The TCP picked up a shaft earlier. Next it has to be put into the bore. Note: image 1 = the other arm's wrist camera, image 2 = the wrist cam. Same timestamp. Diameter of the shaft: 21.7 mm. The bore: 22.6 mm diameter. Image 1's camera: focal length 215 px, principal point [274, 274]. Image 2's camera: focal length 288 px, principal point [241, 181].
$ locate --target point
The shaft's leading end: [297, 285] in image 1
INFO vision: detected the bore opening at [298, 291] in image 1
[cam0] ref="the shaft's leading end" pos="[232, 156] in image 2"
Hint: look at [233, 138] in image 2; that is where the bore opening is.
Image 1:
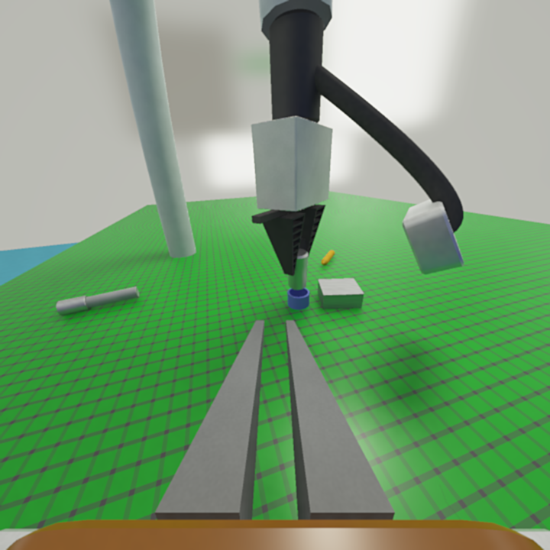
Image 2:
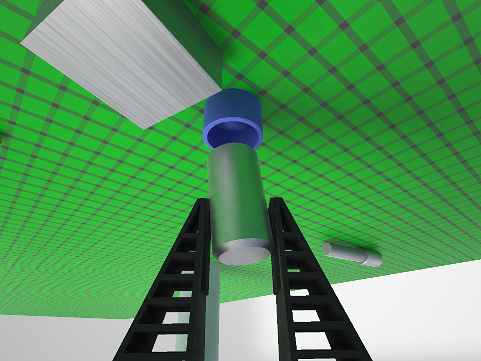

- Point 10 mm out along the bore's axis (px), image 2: [233, 157]
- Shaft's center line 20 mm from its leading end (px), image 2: [236, 195]
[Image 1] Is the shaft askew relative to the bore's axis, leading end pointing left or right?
Left
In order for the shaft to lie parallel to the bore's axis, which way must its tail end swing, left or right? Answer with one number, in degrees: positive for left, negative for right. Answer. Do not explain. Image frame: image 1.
2
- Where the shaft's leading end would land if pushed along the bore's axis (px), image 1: [297, 291]
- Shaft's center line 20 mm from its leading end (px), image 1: [297, 271]
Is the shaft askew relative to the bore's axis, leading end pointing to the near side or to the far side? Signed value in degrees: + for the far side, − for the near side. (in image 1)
7
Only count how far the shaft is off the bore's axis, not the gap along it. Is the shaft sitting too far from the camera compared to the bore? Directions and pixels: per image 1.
Yes
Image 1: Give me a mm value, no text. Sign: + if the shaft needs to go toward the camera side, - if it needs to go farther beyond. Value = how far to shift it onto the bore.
1
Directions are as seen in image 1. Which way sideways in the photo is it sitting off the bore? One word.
left
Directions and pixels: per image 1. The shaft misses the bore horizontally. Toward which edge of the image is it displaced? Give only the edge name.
left
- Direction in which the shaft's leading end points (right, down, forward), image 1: [0.03, 0.83, 0.55]
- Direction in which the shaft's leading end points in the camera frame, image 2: [-0.11, -0.82, 0.56]
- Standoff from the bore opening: 8 mm
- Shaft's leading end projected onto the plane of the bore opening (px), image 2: [232, 141]
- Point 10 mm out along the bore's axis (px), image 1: [298, 284]
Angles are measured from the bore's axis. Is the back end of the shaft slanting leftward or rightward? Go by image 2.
It slants rightward.
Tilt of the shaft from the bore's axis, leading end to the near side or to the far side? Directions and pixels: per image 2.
Far side
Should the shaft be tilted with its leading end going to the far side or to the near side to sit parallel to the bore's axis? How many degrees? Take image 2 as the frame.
5° to the near side
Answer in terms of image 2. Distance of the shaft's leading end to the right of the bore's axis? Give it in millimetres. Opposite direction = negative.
0
